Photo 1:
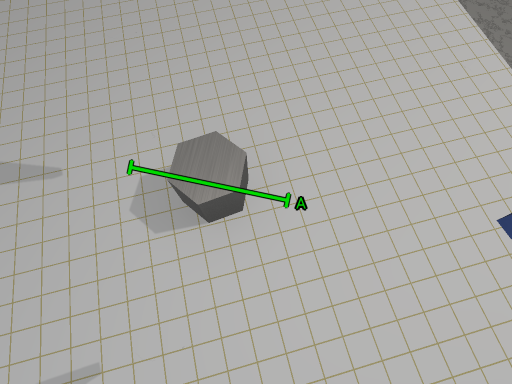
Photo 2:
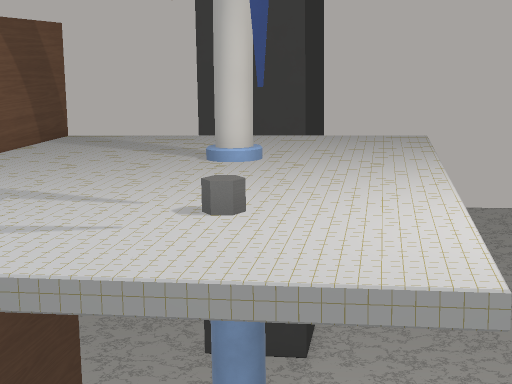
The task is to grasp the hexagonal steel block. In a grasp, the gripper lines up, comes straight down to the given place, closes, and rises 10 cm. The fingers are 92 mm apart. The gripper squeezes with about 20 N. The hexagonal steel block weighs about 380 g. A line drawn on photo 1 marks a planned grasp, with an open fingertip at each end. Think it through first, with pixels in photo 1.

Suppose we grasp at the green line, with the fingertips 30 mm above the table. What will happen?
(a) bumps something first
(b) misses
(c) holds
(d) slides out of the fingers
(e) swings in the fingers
Open fingertips: [130, 167] and [287, 200]
Way in: clear.
The fingers overlap it by 6 mm from their tips.
Width at the pads: 39 mm
Once gripped, the pads press on it head-on.
Weight: about 380 g
Center of mass: [212, 179], 8 mm horizontally from the middle of where it's gripped
The pads can hold that.
Answer: c
